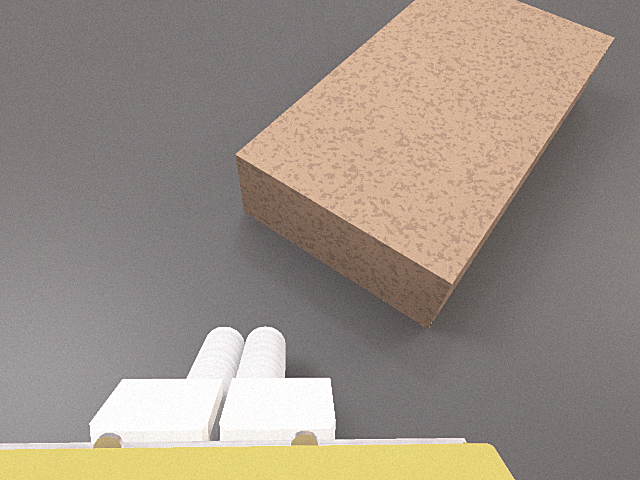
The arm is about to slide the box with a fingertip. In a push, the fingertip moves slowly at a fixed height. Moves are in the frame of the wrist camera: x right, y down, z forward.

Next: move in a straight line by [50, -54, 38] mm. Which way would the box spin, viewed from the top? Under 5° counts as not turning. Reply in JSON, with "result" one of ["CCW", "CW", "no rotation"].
{"result": "no rotation"}
